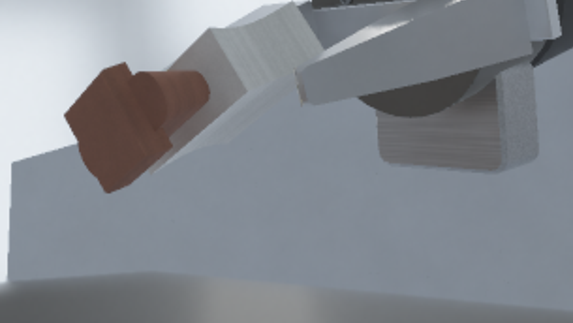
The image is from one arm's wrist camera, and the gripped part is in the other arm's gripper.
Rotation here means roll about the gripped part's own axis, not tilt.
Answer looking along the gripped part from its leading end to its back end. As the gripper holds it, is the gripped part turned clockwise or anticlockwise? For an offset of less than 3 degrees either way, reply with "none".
Anticlockwise
